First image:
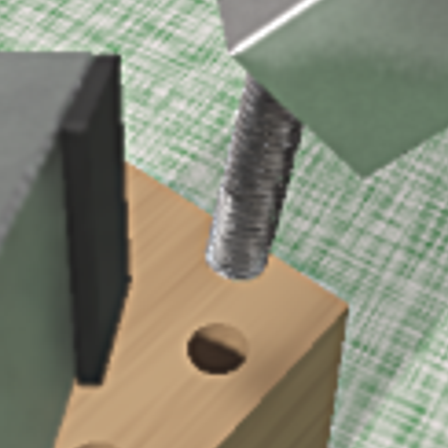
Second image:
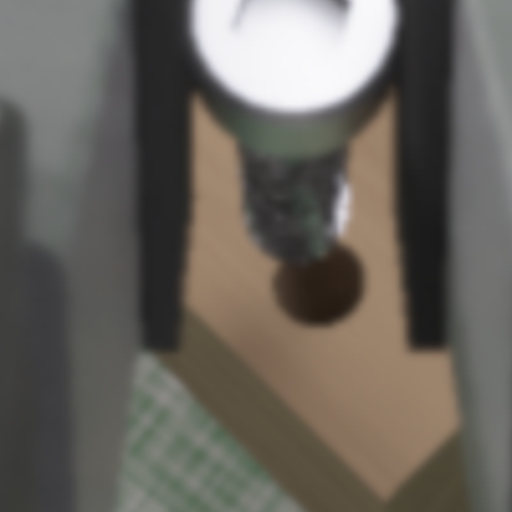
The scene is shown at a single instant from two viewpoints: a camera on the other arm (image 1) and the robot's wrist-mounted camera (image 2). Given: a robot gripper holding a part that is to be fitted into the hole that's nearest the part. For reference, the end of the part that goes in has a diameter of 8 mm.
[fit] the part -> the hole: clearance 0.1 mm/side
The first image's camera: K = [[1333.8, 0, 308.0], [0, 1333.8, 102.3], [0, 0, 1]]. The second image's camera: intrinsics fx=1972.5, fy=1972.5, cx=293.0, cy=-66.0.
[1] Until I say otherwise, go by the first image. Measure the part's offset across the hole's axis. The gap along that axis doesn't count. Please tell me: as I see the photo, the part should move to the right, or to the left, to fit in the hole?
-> To the left

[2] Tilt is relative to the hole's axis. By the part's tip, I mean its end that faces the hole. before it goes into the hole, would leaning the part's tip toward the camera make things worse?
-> yes

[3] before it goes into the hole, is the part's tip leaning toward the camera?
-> yes

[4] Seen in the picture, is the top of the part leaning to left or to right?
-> right

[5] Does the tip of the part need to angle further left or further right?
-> Further right

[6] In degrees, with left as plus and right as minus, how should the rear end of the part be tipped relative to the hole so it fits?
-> +8°
